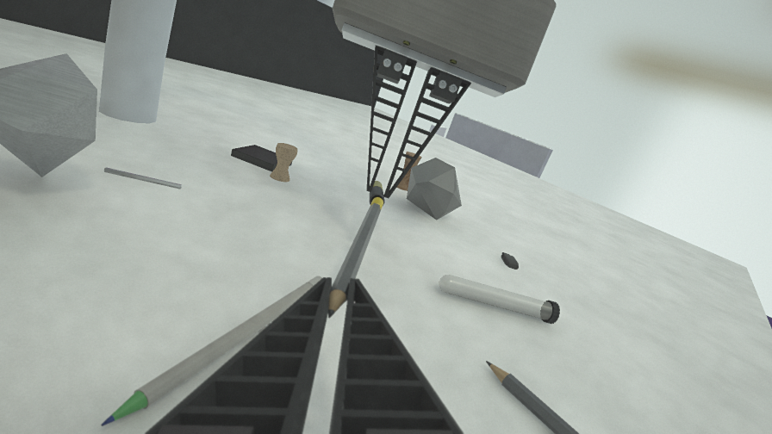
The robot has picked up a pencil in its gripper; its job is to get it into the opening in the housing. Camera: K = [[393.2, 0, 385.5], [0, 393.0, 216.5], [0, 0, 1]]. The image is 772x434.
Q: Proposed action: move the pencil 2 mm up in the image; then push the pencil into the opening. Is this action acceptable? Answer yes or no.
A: No. That move goes the wrong way. Swing the pencil's tail end 8.0 degrees right and 5.1 degrees up in the image, pivoting on its leading end. Shift the pencil 2 mm down in the image. Then guide it straight in.

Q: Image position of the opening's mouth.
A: (377, 201)

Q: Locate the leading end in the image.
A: (378, 202)

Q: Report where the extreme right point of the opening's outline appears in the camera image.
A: (383, 201)

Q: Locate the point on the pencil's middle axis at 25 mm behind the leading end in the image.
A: (373, 213)

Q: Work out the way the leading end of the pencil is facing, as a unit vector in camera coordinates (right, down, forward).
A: [0.10, -0.32, 0.94]

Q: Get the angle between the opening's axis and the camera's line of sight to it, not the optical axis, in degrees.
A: 11.5 degrees

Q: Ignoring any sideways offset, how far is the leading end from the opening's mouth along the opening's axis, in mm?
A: Hard to tell from nearly end-on: probably 0 to 29 mm. A side view would help.

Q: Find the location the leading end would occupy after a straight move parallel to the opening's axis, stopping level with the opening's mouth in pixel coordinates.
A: (377, 198)

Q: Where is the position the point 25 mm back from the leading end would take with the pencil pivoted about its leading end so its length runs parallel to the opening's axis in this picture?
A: (378, 210)
